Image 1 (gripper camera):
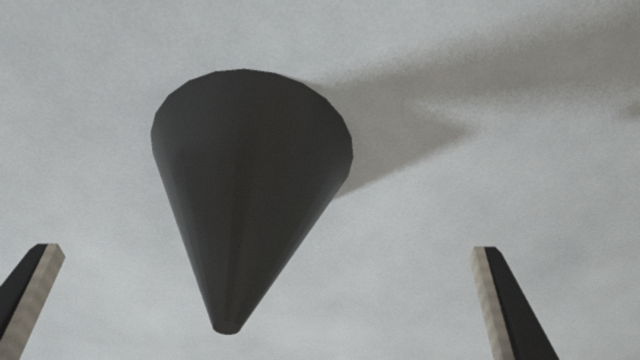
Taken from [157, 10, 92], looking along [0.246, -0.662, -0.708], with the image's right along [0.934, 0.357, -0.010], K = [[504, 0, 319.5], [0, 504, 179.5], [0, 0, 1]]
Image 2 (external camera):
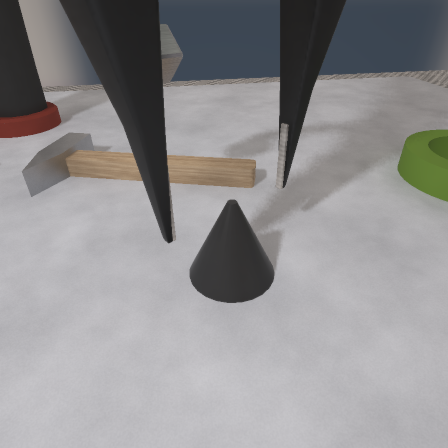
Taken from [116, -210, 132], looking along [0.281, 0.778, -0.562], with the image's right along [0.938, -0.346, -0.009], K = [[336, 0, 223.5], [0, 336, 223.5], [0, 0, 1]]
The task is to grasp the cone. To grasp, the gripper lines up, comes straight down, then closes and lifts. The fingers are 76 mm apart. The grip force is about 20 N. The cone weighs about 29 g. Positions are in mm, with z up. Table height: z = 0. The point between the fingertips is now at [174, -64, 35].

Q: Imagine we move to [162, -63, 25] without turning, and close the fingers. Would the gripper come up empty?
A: Yes.

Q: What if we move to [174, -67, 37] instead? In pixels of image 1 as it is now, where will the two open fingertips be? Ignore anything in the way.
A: [58, 267] and [463, 270]

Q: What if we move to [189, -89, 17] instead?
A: [151, 263] and [452, 265]
